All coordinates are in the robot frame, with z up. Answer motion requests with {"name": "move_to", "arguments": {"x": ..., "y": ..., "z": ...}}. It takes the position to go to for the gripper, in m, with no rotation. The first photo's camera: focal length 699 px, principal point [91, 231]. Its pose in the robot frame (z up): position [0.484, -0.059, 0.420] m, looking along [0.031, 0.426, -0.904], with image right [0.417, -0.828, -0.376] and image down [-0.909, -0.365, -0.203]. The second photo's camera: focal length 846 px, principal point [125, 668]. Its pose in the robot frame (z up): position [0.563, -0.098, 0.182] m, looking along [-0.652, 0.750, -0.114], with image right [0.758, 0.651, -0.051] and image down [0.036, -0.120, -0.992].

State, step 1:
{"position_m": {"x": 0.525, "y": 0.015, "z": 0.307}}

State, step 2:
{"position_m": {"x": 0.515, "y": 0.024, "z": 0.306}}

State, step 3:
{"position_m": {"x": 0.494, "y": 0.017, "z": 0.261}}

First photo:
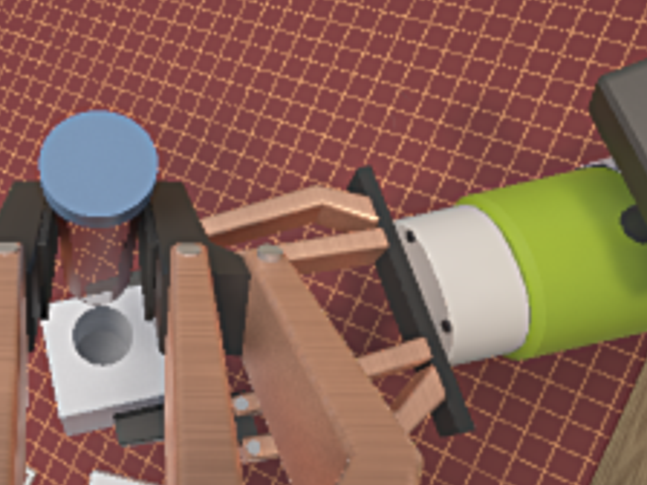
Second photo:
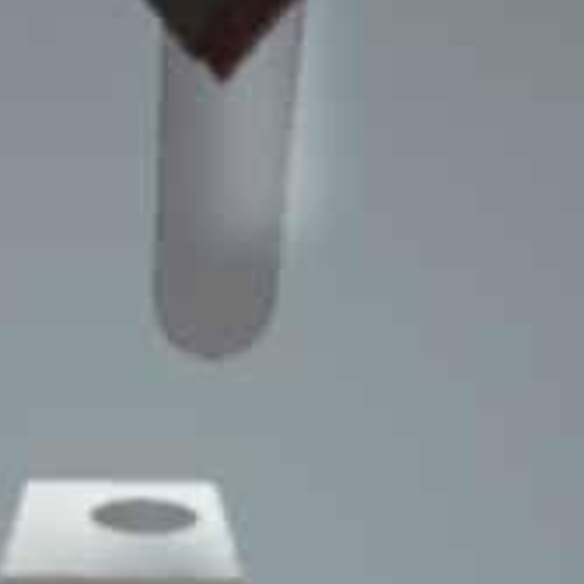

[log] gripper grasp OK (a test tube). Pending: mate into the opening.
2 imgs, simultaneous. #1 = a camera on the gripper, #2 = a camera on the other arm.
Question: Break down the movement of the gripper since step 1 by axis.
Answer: {"x": -0.031, "y": 0.002, "z": -0.046}
